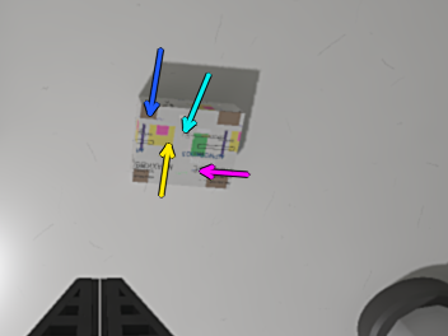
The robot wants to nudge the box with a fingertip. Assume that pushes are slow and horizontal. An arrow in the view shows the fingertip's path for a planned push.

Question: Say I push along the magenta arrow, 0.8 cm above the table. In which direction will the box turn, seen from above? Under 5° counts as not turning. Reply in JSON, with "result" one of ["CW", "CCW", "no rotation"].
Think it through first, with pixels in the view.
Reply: The push goes from (247, 174) to (202, 171).
In the view, it goes mostly left.
The center of mass is at (183, 142).
The push's line passes below the center of mass.
Pushing left, below the center of mass, turns it clockwise.
Answer: {"result": "CW"}
